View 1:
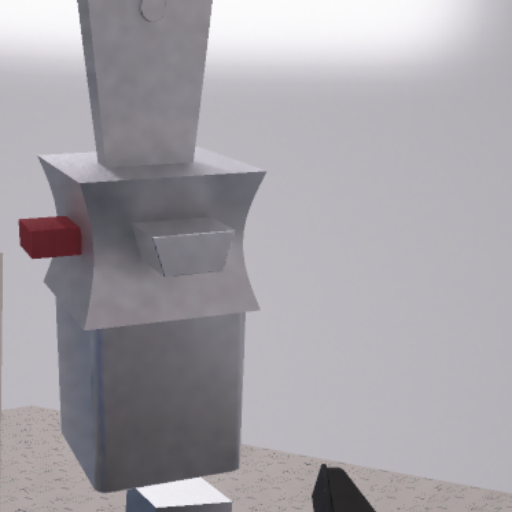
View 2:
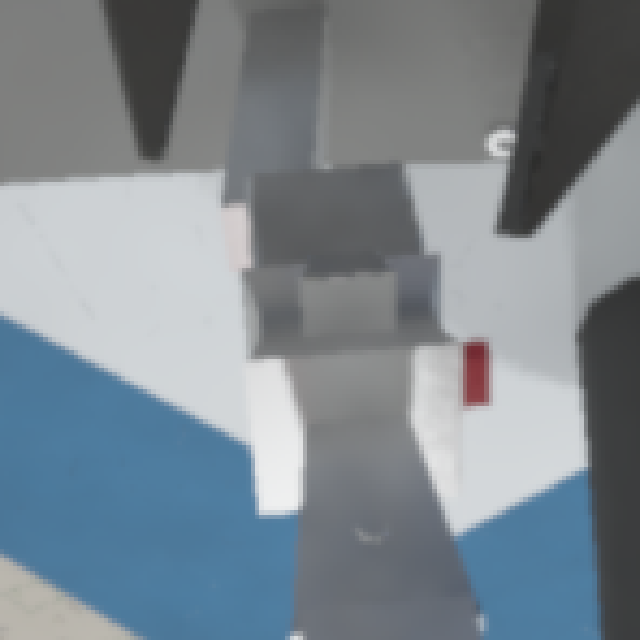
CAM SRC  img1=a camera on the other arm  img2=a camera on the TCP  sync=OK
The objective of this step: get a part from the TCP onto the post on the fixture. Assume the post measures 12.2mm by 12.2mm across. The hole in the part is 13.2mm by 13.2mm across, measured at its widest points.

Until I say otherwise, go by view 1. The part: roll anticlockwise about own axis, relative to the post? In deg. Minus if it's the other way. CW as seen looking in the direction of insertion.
-2
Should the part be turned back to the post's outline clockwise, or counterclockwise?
counterclockwise
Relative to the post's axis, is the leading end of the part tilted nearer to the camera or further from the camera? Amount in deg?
11 degrees further
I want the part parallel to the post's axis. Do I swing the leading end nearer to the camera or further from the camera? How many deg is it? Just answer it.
11 degrees nearer
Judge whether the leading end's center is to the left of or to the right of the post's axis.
left
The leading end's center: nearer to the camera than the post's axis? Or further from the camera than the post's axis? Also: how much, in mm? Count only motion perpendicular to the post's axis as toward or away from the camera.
12 mm nearer
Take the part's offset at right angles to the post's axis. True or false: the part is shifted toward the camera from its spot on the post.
True
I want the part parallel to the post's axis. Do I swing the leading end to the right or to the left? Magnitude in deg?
3 degrees left
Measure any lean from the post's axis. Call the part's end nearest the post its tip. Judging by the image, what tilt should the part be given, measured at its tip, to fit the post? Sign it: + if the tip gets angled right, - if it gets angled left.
-3°
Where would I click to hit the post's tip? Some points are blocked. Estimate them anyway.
[178, 490]
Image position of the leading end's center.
[147, 449]
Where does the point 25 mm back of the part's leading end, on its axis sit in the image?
[146, 272]
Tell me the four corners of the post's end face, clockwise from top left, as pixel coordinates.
[127, 480], [198, 475], [232, 501], [156, 507]
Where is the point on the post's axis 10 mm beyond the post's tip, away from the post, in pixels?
[183, 427]
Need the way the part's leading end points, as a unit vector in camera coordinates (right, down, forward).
[0.00, 0.93, 0.37]
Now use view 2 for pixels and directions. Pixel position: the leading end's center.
[329, 234]
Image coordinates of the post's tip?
[269, 238]
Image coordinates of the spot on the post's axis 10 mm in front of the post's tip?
[264, 289]
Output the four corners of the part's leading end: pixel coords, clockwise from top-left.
[244, 173], [406, 160], [408, 292], [256, 304]
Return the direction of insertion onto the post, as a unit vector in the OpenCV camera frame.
[0.00, -0.81, 0.59]
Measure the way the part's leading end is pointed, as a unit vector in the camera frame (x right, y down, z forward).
[-0.12, -0.70, 0.70]
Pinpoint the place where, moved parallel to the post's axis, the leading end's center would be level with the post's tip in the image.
[332, 186]
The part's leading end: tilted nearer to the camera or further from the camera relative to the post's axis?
further
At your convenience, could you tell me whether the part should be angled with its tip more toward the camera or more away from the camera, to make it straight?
Toward
